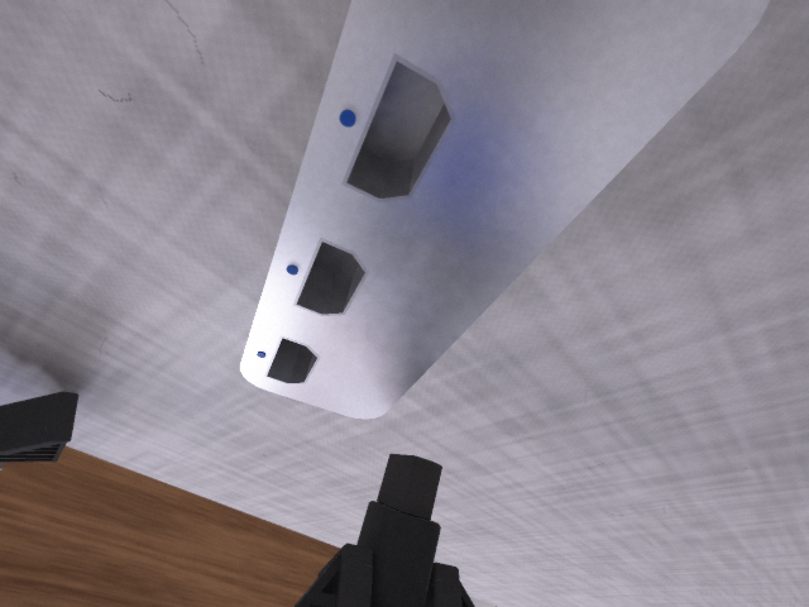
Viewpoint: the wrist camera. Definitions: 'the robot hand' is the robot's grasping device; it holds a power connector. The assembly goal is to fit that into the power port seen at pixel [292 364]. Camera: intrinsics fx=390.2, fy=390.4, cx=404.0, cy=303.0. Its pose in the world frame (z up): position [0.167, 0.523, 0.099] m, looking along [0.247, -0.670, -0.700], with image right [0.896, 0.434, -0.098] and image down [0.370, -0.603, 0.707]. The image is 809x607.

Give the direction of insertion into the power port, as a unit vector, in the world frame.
[0.00, 0.00, -1.00]
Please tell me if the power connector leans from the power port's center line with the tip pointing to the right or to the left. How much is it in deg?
right, 7 degrees
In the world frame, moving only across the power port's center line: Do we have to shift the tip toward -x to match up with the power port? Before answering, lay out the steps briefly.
Move to the right ≈ -32.9 mm, along [0.97, 0.26, 0.00]
Move away from the viewer ≈ -15.3 mm, along [0.26, -0.97, 0.00]
x: -32.9 × 0.97 + -15.3 × 0.26 = -35.9 mm
Answer: yes
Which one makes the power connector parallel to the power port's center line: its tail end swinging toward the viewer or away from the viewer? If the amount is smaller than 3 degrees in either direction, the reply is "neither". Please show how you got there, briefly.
If it were straight, the power connector would be seen about 67° from end-on
It's seen about 86° from end-on
Its tail end leans 86 - 67 = 19° away from the viewer, so its tip points toward the viewer
Answer: toward
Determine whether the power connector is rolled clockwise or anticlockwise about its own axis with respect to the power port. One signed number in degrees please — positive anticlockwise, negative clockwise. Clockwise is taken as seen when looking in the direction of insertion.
0
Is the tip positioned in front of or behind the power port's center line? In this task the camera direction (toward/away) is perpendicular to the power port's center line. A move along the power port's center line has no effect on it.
behind
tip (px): (417, 459)
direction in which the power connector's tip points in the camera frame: [0.28, -0.86, 0.42]
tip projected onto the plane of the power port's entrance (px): (419, 421)
